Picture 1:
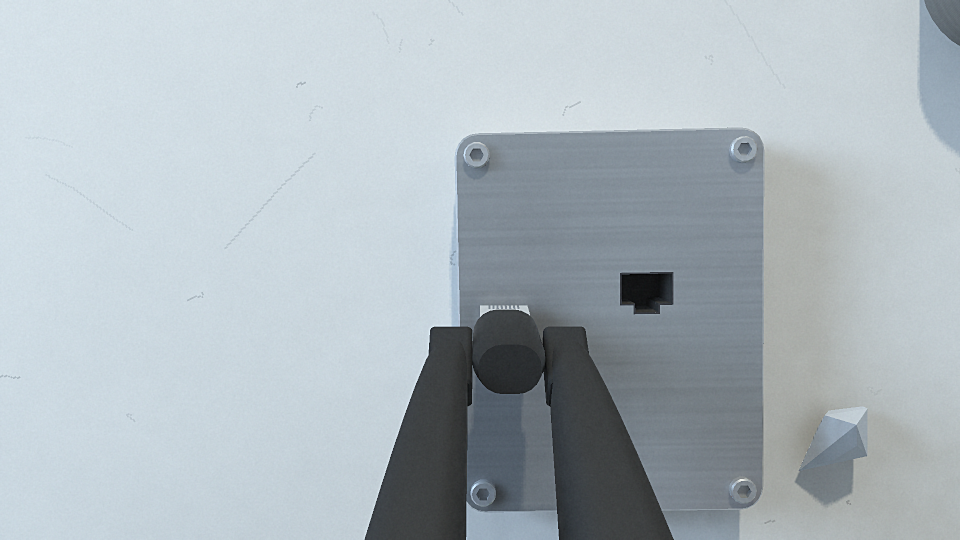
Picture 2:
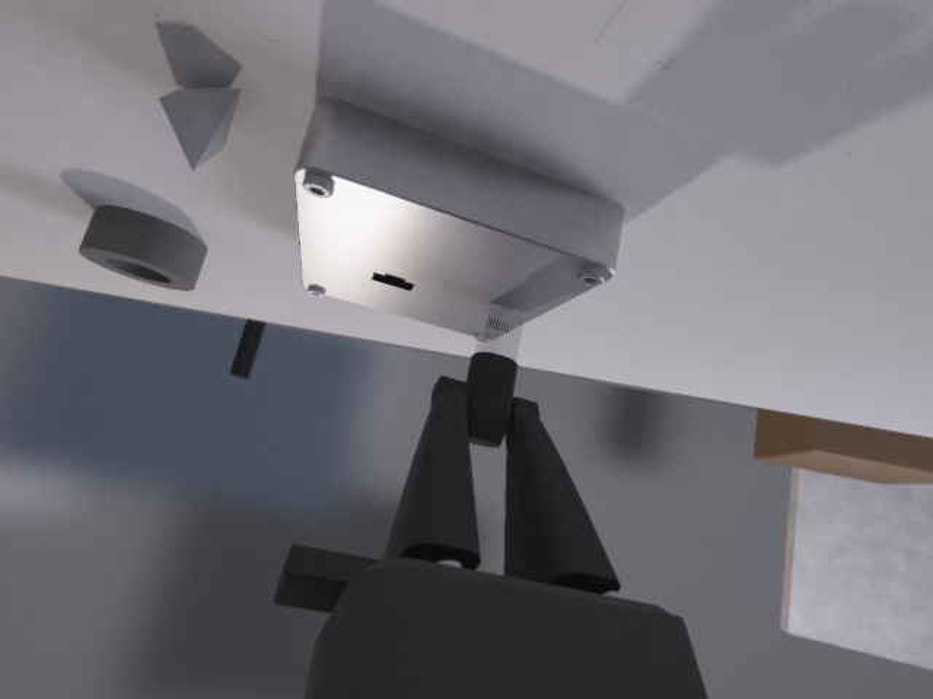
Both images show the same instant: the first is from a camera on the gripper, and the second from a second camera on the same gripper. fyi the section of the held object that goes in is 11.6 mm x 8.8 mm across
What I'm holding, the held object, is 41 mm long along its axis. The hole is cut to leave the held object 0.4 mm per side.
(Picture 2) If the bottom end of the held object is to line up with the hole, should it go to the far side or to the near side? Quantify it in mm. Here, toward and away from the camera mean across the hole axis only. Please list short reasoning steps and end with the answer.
Picture 2: tip at [503, 315], hole at [392, 281]
Picture 1: tip at [503, 318], hole at [646, 288]
Let g be the gap along the axis, d the offset away from picture 2's camera, and s the offset to the right in picture 2
s ≈ 36.0 mm
In picture 2 it looks 1.0 mm out along the axis: 0.95 g + 0.3 d - 0.03 s = 1.0
In picture 1 it looks 20.4 mm across the axis (down is positive): -0.82 d + 0.57 s = 20.4
Solving: g = 2.1 mm, d = 0.1 mm
Answer: 0.1 mm to the near side
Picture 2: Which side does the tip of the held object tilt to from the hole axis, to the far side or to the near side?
Far side
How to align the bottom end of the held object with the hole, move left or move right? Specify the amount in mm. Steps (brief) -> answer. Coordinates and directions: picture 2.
Tip at [503, 315], hole at [392, 281]
Gap along the axis ≈ 2.3 mm
Pushed straight in, it lands at [504, 308]
Its miss has a component of 114.9 px right
Scale that way ≈ 3.19 px/mm
Offset = 114.9 / 3.19 = 36.0 mm
Answer: 36.0 mm left
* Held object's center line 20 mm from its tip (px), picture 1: [506, 340]
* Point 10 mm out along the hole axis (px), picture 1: [655, 292]
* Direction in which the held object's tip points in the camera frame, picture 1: [0.00, -0.18, 0.98]
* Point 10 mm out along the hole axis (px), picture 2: [385, 312]
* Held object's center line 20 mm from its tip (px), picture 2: [492, 375]
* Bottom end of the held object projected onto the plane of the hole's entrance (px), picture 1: [503, 317]
